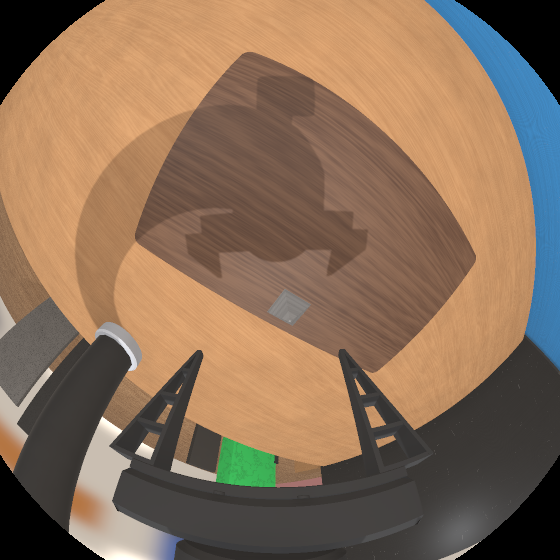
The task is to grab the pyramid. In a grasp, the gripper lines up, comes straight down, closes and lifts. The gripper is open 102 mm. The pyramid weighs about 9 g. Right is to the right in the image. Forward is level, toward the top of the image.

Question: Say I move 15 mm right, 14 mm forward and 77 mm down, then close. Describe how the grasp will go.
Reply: The fingers miss it, and close on air.

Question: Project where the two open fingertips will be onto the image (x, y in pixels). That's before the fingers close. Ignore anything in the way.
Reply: (236, 290) and (336, 288)

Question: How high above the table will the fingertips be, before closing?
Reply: 6 mm

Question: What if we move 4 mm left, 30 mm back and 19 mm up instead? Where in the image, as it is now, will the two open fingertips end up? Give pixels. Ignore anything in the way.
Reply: (201, 394) and (331, 395)

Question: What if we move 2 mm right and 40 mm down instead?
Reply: (217, 323) and (330, 321)

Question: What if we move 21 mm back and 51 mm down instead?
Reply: (221, 332) and (323, 330)

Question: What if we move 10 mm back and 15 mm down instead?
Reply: (210, 349) and (332, 348)
